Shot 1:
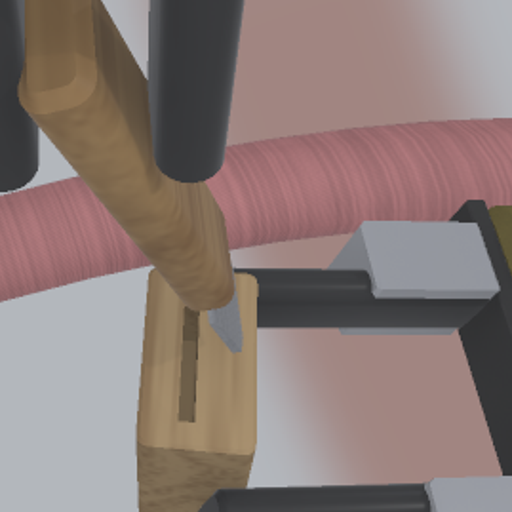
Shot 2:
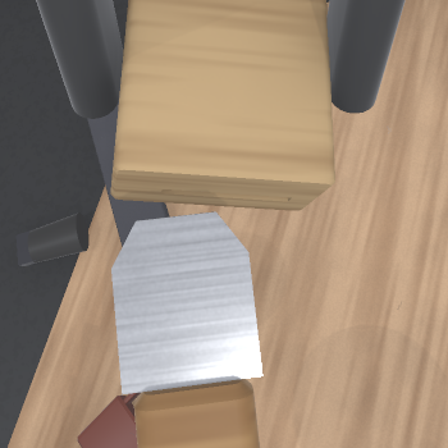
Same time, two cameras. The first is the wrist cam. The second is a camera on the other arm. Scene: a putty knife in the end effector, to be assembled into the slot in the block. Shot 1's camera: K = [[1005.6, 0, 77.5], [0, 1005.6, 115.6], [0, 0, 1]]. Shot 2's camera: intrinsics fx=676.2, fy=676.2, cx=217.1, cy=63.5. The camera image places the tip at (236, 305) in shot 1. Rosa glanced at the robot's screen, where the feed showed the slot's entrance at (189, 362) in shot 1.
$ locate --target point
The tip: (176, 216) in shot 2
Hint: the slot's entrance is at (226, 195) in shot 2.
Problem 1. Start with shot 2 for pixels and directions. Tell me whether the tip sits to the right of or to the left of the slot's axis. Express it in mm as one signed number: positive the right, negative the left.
-9.8
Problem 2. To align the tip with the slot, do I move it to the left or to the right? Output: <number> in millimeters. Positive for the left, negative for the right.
-9.8
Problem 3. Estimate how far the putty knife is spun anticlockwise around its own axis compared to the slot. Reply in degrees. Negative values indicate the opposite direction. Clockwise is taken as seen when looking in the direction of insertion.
8.2
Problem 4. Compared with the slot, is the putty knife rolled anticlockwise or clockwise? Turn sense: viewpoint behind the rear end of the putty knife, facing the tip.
Anticlockwise
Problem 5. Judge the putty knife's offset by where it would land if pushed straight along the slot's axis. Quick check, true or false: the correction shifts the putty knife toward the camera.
False
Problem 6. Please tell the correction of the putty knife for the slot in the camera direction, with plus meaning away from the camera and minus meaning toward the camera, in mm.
+11.2 mm
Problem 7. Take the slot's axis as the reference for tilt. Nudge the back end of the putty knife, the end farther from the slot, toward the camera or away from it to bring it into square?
Toward the camera
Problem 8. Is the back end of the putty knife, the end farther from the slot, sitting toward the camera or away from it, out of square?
Away from it
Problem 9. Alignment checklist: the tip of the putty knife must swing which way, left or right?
right
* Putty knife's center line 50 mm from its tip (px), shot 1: (180, 223)
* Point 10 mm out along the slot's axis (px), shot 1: (190, 342)
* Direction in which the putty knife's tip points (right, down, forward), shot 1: [0.33, 0.45, 0.83]
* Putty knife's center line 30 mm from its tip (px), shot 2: (192, 383)
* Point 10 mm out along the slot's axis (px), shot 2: (225, 244)
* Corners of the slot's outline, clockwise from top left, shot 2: (162, 189), (292, 197), (287, 201), (160, 193)
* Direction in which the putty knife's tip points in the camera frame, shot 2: [-0.11, -0.98, 0.14]
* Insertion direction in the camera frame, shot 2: [0.02, -0.91, 0.42]
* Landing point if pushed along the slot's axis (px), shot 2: (177, 179)
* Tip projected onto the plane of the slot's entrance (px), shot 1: (234, 319)
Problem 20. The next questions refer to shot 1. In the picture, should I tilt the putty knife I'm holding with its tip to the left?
Yes
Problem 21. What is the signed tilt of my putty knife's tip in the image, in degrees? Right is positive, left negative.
14.2°
